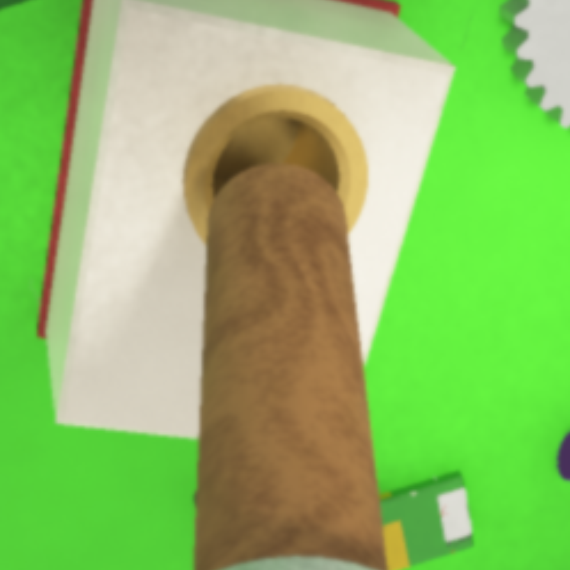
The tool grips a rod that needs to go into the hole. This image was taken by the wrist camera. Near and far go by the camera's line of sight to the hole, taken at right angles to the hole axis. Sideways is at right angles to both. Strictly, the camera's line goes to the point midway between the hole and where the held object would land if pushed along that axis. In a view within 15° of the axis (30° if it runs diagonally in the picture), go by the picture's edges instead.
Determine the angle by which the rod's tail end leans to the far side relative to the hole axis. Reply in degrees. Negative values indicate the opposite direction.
3
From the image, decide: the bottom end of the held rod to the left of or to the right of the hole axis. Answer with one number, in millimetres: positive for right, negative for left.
-3.6
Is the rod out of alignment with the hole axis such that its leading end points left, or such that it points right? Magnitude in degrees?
right, 13°
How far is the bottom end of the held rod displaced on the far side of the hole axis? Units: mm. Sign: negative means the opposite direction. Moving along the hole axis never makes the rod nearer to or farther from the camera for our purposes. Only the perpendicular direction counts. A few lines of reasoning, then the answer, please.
Leading end at [276, 229], hole at [278, 186]
Gap along the axis ≈ 20.6 mm
Pushed straight in, it lands at [253, 185]
Its miss has a component of 13.9 px to the near side
Scale that way ≈ 5.5 px/mm
Offset = 13.9 / 5.5 = 2.5 mm
Final answer: -2.5
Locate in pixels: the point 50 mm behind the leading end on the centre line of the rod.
[284, 424]
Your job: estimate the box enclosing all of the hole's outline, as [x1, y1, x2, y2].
[213, 120, 341, 249]
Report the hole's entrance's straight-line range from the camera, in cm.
22.4 cm
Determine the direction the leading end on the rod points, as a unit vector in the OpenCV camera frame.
[-0.01, -0.71, 0.71]
